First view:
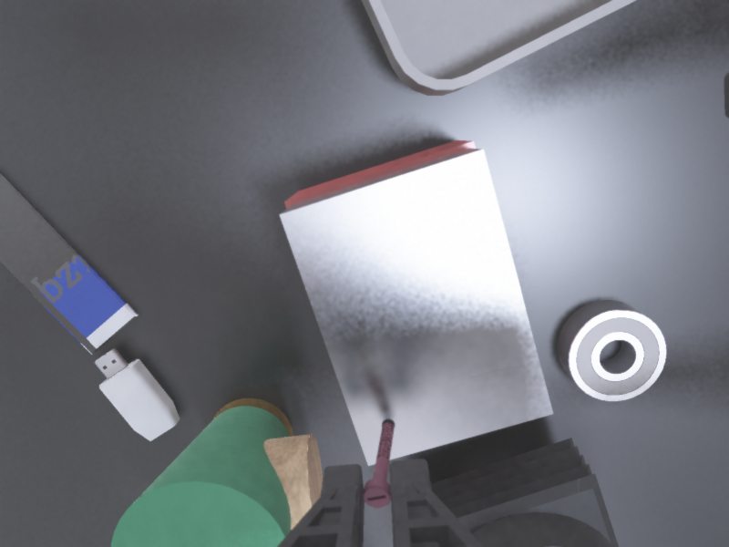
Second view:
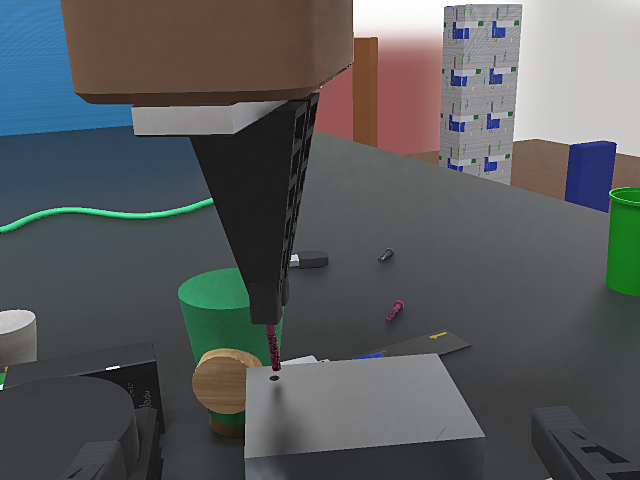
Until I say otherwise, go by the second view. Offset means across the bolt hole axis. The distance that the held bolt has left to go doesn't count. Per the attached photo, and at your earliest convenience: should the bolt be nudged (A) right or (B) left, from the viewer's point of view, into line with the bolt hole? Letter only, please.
B
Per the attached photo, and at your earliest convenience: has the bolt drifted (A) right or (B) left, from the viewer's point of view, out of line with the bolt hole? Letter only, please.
A
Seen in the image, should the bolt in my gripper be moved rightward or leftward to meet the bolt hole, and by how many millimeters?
Leftward, 1 mm
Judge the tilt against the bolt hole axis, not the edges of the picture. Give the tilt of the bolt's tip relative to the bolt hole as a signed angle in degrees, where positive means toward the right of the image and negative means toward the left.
+5°
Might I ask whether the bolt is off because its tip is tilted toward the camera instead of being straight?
Yes
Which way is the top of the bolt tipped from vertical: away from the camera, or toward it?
away
